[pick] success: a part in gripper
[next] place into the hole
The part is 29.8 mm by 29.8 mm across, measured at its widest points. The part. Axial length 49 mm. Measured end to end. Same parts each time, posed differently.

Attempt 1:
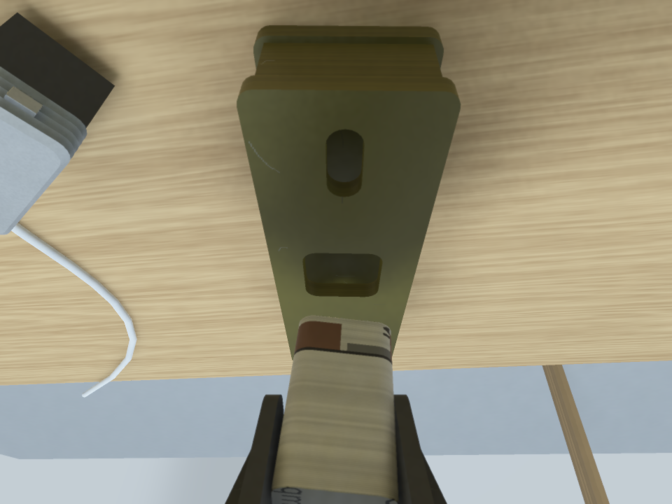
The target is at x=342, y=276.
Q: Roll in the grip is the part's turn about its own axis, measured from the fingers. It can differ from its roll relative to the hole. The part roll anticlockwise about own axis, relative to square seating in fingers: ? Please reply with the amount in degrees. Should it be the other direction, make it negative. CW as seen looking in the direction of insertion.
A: -5

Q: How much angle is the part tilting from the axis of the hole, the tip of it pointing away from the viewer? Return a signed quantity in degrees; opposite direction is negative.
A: 10
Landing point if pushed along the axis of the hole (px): x=342, y=268

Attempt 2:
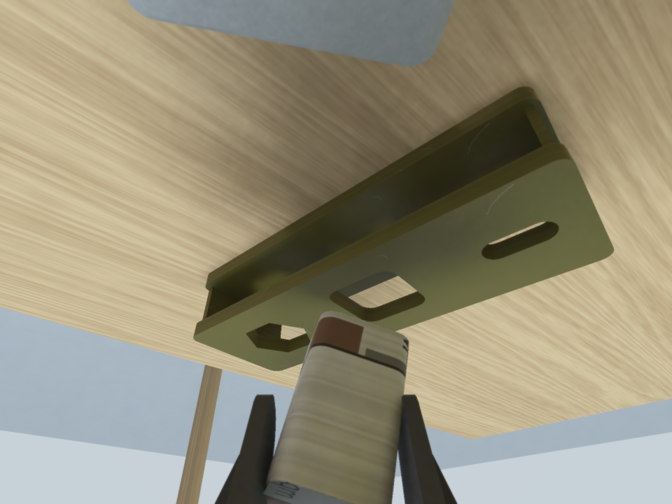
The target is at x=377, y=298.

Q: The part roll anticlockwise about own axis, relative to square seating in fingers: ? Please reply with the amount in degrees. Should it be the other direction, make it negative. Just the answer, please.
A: -14

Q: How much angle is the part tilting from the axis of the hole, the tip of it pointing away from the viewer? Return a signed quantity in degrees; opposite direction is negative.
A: 9
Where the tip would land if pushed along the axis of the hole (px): x=353, y=282

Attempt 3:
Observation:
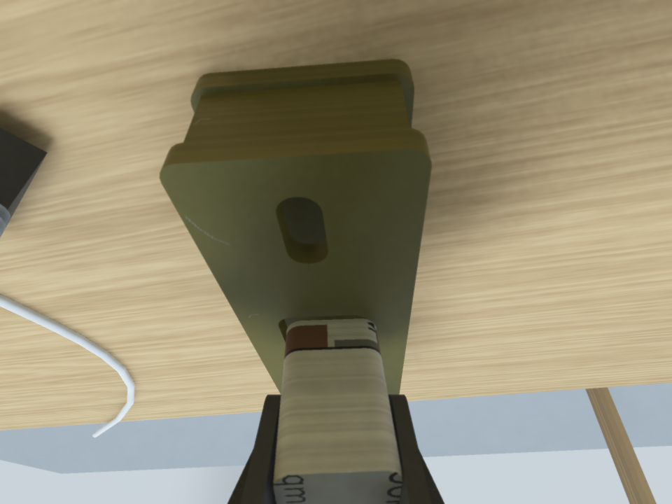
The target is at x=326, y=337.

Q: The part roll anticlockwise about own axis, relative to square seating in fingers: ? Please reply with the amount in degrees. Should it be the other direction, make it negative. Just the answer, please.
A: 0

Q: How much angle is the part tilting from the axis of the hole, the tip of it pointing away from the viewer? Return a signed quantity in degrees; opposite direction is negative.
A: 19
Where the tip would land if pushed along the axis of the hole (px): x=332, y=336

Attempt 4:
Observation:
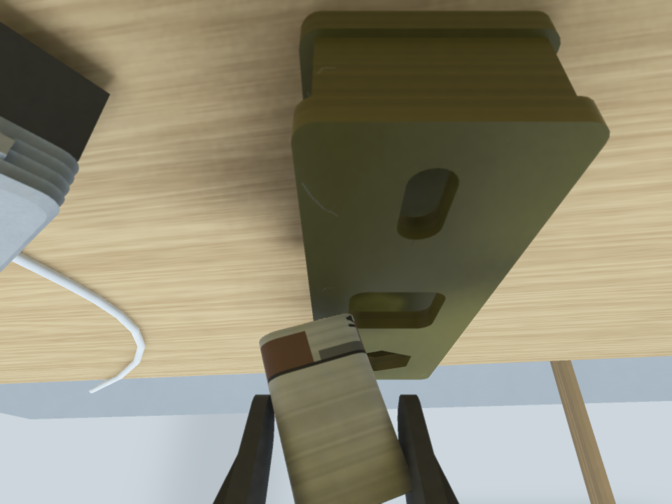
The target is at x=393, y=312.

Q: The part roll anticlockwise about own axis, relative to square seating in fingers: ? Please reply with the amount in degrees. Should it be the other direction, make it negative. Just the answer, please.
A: -5

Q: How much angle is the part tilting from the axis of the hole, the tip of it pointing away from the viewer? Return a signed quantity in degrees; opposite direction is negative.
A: -1
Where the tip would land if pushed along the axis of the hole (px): x=307, y=312

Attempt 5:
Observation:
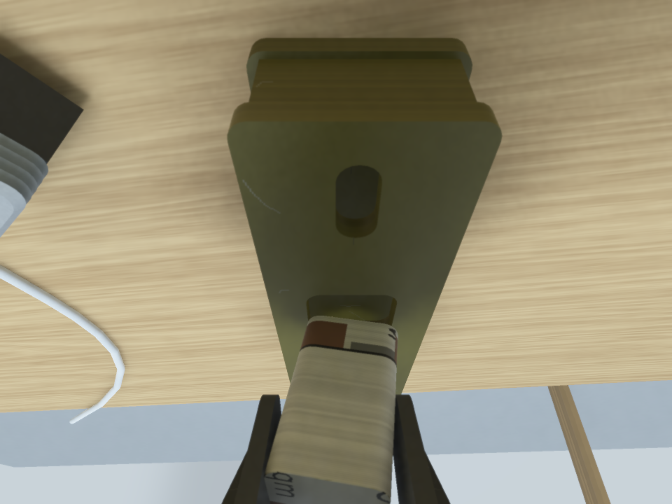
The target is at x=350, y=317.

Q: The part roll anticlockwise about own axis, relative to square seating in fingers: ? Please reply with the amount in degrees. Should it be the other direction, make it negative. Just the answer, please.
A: -1

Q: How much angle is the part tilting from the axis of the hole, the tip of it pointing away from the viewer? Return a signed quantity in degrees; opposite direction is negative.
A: 15
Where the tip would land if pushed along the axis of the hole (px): x=350, y=320
